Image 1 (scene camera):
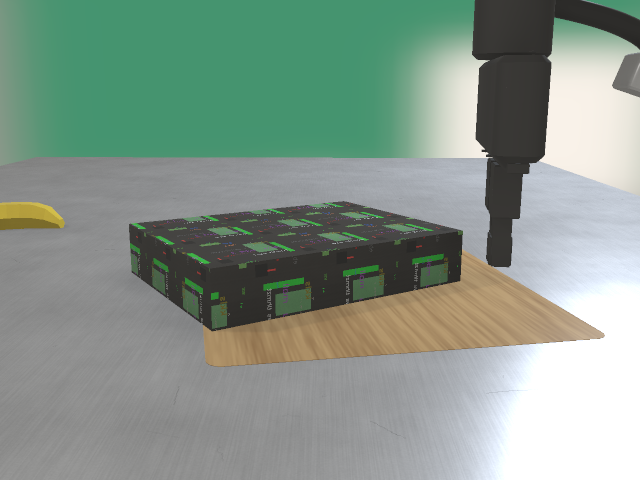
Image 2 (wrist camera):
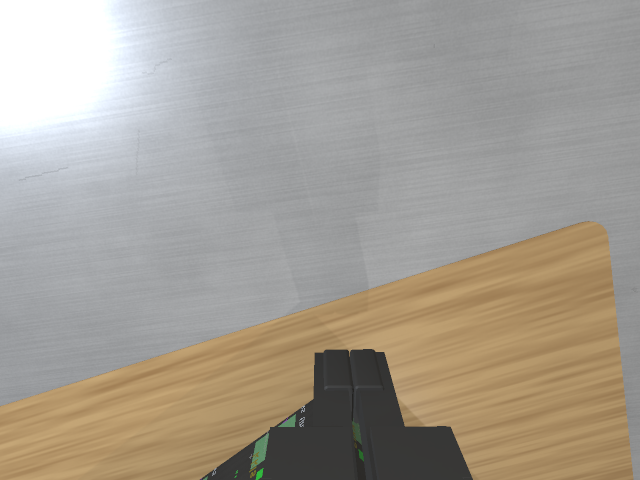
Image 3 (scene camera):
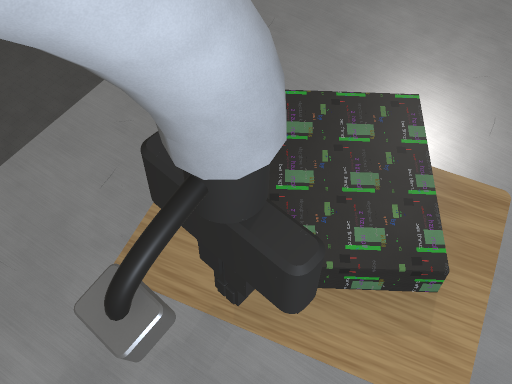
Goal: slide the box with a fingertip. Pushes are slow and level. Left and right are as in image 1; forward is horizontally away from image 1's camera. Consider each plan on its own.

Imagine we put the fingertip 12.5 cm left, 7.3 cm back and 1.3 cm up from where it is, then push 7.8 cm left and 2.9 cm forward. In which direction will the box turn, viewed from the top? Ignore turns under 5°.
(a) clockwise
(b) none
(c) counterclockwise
a

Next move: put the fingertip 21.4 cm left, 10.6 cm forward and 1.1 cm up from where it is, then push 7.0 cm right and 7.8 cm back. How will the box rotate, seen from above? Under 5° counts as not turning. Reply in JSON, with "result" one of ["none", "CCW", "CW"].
{"result": "none"}

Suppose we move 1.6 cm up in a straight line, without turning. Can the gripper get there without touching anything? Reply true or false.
true

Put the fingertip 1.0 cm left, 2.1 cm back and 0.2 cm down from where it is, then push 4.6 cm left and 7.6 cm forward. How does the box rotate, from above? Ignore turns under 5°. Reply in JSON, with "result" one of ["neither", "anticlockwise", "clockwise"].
{"result": "anticlockwise"}

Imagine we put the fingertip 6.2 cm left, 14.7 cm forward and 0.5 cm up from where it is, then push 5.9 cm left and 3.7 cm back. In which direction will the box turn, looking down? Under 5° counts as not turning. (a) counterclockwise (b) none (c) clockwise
a
